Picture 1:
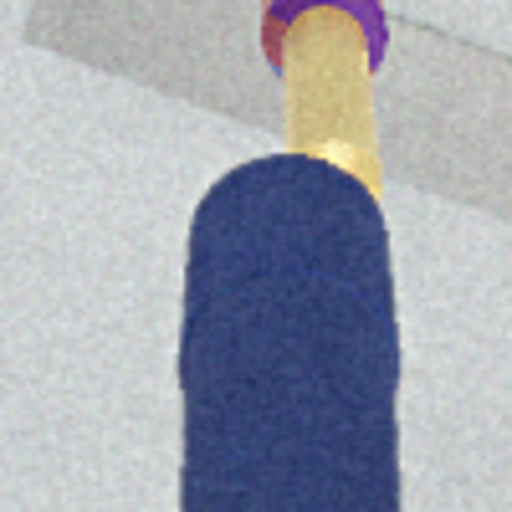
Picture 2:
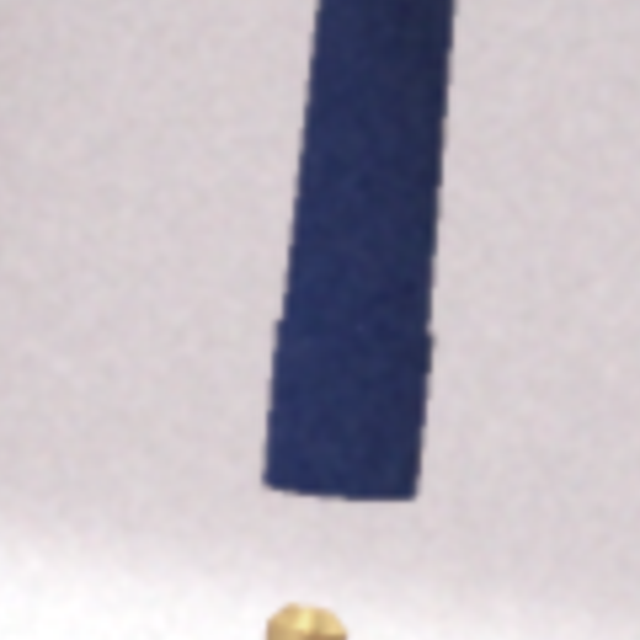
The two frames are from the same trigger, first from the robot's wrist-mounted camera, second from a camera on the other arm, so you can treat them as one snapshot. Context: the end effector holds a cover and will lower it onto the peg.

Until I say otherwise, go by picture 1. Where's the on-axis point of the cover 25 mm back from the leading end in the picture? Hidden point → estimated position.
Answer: (290, 478)

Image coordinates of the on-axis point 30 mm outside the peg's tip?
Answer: (347, 423)

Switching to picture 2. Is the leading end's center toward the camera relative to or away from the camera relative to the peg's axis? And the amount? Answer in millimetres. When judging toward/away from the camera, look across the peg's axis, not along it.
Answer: away, 3.7 mm

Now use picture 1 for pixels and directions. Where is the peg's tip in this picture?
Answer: (334, 197)

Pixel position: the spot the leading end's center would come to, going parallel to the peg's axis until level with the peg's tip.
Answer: (287, 177)

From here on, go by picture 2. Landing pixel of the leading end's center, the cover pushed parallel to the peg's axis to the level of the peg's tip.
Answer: (320, 604)

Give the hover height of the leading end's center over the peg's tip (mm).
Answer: 10.2 mm

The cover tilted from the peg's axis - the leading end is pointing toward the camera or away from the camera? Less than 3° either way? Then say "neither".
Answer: neither

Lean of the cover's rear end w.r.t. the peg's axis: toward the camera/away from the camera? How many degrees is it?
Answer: toward, 1°

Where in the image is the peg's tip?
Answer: (310, 608)

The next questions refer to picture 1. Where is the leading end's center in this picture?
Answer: (288, 242)

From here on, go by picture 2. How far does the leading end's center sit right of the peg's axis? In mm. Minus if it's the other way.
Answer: +0.8

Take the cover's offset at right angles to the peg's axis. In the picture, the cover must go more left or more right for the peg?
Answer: More left

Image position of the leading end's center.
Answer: (339, 492)

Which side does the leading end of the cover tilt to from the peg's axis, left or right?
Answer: right

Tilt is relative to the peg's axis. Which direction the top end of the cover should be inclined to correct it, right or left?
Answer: It should be inclined to the right.

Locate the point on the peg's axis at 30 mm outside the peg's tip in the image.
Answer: (367, 265)
